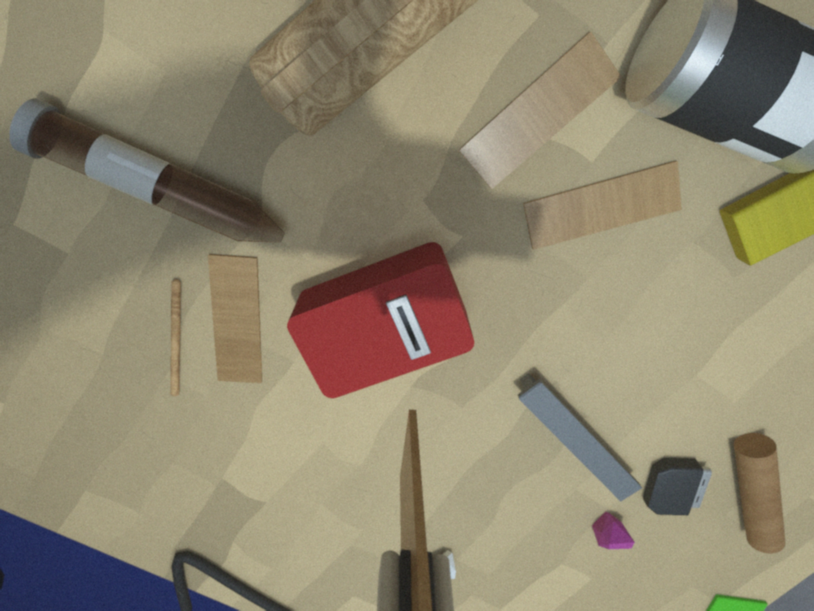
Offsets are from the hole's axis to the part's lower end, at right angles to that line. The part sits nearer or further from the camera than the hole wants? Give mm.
Nearer, 7.0 mm.
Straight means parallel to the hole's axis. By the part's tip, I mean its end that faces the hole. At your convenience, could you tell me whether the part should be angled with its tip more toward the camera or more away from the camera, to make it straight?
Toward
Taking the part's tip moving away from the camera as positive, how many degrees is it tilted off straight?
4.8°
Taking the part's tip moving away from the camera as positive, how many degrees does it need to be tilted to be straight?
-4.8°
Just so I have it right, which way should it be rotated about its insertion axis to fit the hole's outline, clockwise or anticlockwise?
Anticlockwise
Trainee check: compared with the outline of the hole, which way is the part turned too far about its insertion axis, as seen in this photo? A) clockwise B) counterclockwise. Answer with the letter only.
A
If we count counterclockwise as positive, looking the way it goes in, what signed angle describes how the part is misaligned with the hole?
-28.4°
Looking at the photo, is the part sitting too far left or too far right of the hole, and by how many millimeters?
Too far left, 1.4 mm
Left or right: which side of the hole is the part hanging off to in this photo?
left
